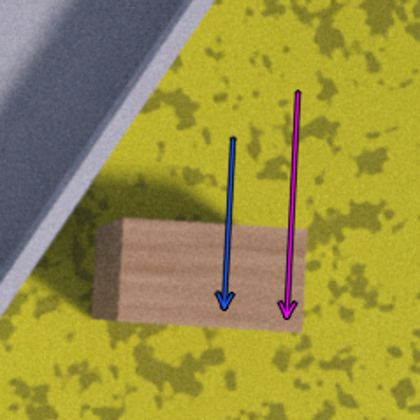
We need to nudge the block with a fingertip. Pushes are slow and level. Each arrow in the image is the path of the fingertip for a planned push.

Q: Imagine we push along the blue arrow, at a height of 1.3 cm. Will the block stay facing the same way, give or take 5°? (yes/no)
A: no
